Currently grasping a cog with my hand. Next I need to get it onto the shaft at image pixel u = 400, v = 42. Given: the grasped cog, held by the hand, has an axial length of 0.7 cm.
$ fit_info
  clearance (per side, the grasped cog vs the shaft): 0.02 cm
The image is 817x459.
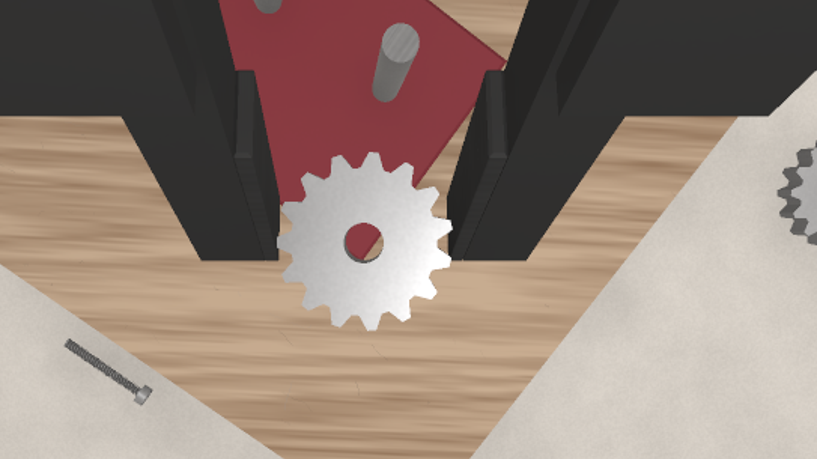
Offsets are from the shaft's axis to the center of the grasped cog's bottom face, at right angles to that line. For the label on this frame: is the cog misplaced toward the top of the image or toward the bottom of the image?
Bottom

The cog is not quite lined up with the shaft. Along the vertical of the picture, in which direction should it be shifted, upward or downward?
Upward

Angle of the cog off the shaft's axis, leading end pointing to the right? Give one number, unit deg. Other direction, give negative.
3.1

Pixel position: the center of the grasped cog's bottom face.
[365, 240]

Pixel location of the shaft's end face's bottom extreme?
[400, 62]

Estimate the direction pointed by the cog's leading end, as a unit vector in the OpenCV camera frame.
[0.06, -0.19, 0.98]

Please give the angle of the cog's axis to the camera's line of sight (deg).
3.5°

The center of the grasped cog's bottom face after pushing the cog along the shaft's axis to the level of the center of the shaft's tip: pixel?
[364, 240]

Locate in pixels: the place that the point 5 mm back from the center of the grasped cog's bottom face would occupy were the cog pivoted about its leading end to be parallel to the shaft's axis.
[365, 242]

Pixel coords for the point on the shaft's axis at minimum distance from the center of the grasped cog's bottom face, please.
[401, 40]
